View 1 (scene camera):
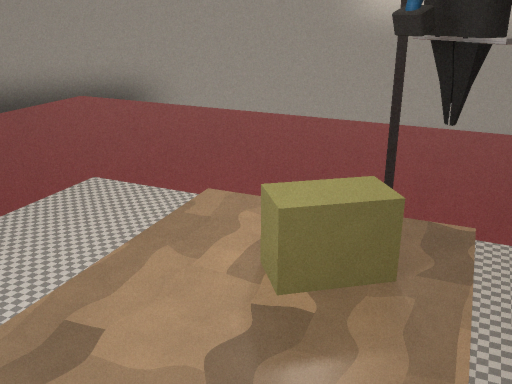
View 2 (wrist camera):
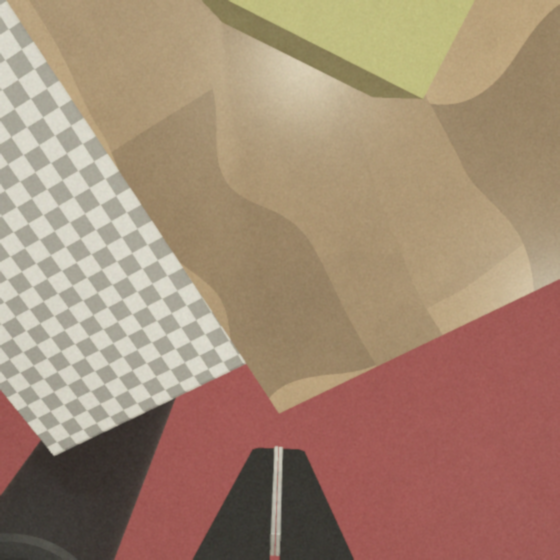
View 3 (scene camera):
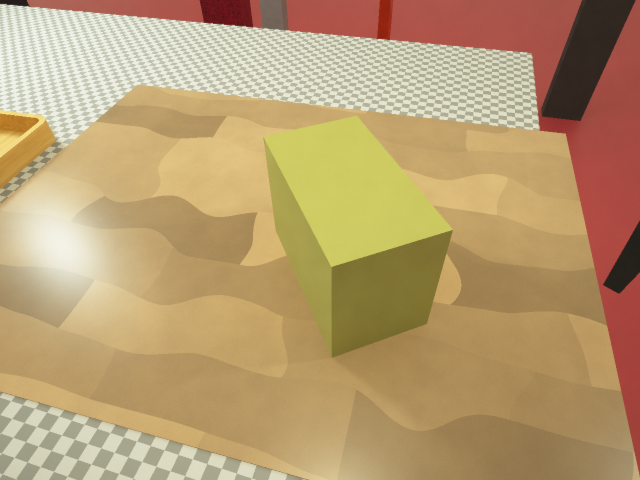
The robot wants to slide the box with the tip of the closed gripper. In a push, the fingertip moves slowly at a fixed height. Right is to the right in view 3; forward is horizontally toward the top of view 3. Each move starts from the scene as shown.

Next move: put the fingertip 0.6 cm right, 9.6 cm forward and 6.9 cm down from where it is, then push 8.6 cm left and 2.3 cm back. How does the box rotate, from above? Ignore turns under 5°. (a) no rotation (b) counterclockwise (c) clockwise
c

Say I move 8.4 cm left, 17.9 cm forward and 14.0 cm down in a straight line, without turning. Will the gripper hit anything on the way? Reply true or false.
true
